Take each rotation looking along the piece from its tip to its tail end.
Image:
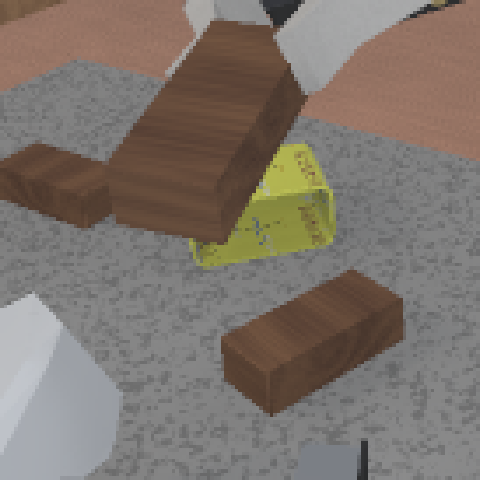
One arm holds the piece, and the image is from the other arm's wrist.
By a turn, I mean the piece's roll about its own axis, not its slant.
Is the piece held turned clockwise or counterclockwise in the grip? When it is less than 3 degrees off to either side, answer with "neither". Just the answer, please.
Clockwise
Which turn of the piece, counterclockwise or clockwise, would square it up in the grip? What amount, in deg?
Counterclockwise, 26 degrees
